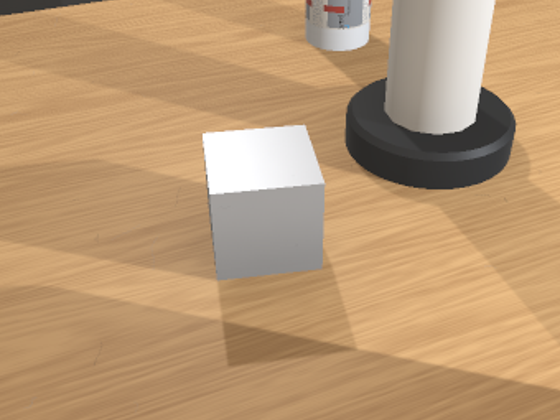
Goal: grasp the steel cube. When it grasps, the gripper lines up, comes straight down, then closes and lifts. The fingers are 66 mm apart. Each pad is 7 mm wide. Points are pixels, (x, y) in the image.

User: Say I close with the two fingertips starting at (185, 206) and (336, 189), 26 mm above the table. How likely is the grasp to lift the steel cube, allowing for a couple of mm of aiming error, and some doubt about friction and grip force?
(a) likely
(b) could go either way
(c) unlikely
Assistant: a
